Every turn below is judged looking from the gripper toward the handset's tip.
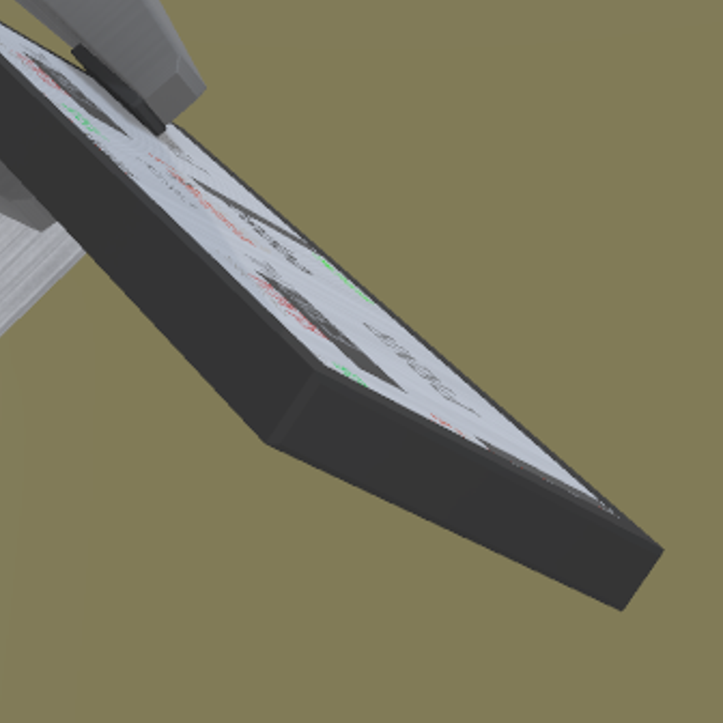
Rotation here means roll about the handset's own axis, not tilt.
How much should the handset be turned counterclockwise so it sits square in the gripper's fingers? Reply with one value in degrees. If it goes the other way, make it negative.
+17
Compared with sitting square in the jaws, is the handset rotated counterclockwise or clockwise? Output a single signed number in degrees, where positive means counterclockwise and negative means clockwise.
-17
